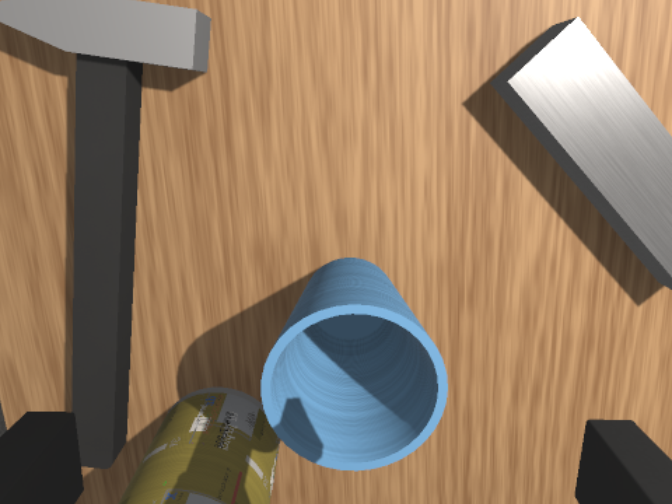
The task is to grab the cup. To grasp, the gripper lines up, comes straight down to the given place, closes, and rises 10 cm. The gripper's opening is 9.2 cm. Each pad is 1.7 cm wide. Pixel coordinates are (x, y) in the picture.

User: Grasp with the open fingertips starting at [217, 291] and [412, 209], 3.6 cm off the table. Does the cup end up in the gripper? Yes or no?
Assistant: No
